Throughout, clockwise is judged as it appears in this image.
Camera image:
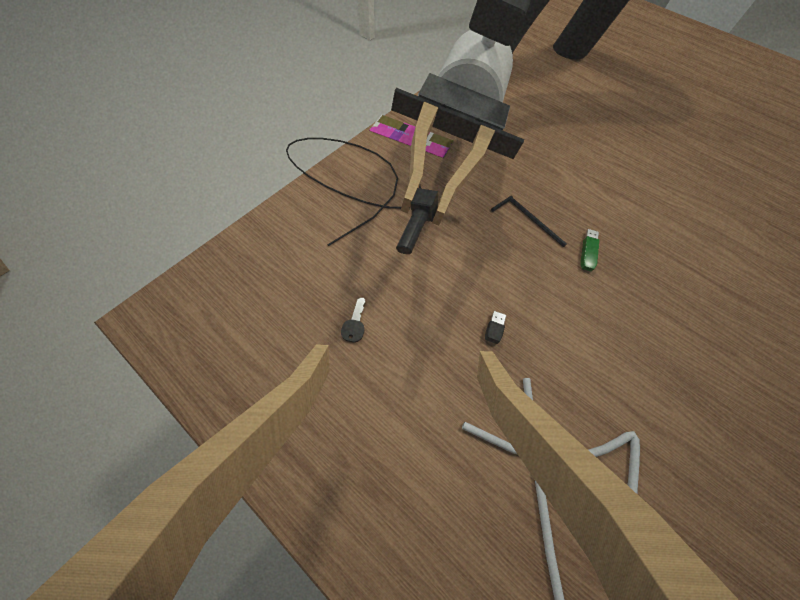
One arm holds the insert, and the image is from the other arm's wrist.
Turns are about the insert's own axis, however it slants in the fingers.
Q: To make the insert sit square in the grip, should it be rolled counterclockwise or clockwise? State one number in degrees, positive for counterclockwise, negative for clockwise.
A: -18.5
